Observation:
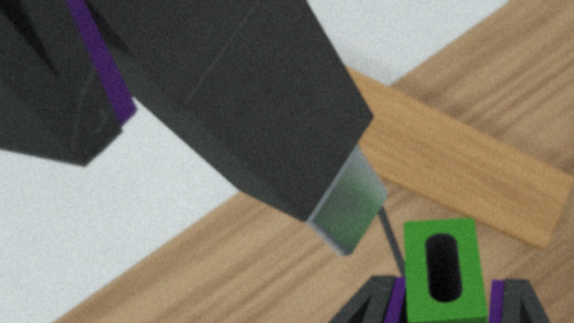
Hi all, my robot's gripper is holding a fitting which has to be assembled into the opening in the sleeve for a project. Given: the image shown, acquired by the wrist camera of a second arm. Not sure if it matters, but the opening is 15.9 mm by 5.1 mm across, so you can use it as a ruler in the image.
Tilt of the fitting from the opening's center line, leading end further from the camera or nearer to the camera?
Further
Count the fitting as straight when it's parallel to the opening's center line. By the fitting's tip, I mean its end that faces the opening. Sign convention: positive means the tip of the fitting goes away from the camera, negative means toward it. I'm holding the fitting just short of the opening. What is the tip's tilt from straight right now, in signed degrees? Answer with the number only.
20
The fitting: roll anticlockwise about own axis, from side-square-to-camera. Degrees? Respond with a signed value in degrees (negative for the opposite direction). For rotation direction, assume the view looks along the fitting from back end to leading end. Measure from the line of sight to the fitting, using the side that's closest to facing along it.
+22
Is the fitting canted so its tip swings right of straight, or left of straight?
Right
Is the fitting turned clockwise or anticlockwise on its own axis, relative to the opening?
Clockwise
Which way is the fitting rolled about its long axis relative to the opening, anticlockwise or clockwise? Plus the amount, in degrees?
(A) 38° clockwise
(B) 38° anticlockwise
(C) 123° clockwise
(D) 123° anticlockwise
A
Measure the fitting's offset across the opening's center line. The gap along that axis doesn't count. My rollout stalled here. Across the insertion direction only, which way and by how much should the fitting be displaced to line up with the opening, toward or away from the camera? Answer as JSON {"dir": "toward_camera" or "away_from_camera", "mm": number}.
{"dir": "toward_camera", "mm": 6.9}
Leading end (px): [362, 221]
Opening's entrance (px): [443, 266]
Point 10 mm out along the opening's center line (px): [439, 220]
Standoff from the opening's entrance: 5.5 mm
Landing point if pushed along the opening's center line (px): [367, 245]
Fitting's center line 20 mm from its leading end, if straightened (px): [340, 111]
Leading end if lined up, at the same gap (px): [441, 242]
